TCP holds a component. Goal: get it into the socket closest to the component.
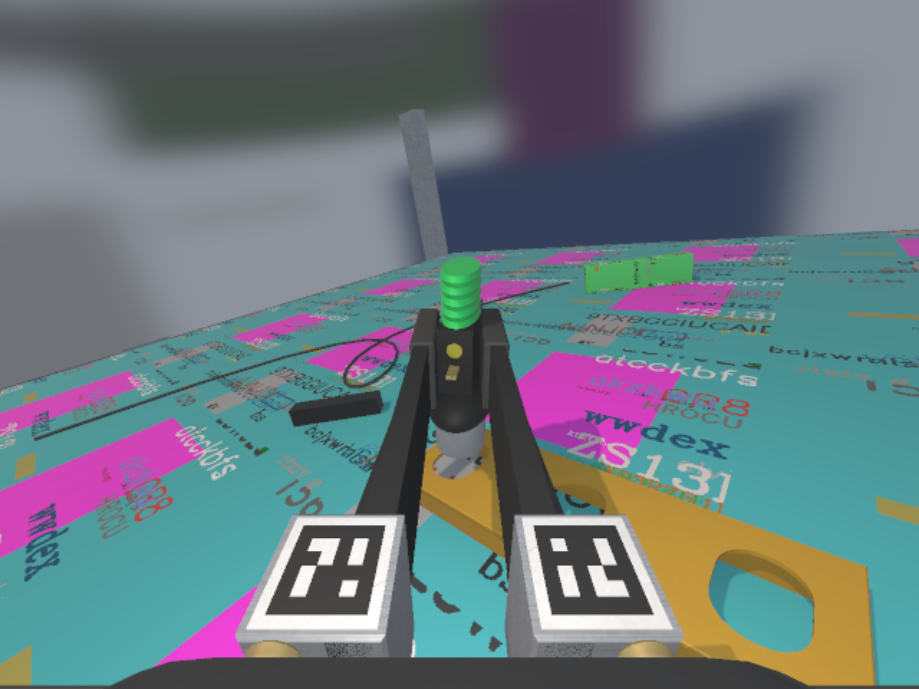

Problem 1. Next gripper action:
Swing the component's top 8° to the left and 6° further from the camera, pivoting on its bottom. Roll it 33° clockwise, as seen from its top. Shift the component 2 mm to the left and 1 mm nearer to the camera. Then guide it straight in.
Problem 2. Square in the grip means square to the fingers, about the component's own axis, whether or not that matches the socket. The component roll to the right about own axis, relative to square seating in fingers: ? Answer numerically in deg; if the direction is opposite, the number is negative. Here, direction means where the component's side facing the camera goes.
-8
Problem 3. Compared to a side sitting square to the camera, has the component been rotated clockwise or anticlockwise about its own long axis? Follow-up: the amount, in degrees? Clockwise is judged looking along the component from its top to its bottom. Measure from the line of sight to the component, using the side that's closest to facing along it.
clockwise, 8°
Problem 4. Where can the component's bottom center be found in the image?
(461, 438)
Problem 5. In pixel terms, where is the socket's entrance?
(461, 458)
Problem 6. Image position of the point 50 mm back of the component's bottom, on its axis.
(461, 335)
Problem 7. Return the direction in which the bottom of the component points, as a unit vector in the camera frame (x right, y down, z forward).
[0.00, 0.90, 0.43]
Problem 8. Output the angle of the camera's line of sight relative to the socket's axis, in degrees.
53°
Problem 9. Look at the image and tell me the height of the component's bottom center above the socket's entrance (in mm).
9 mm
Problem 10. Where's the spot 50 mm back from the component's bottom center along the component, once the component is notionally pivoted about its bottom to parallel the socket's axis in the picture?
(441, 333)
